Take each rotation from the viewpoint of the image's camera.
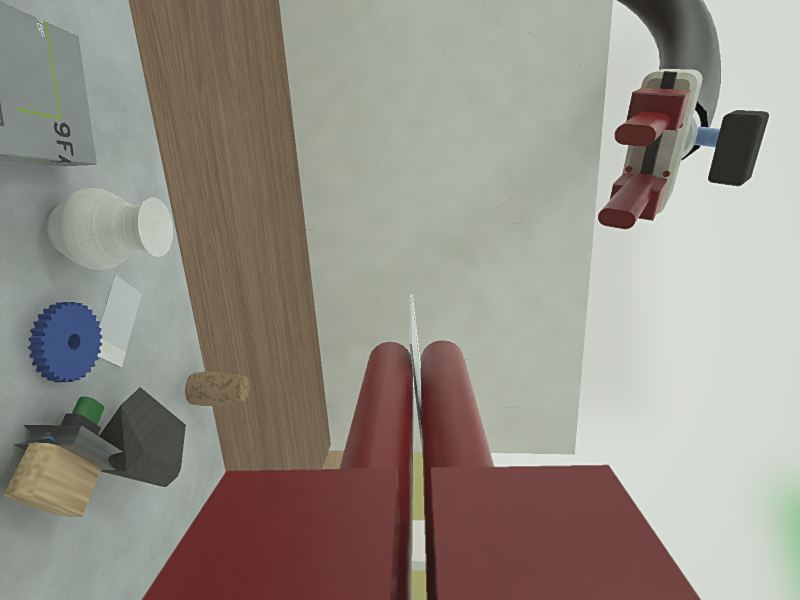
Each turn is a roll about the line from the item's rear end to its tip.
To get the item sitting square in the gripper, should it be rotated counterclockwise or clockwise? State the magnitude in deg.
clockwise, 4 deg
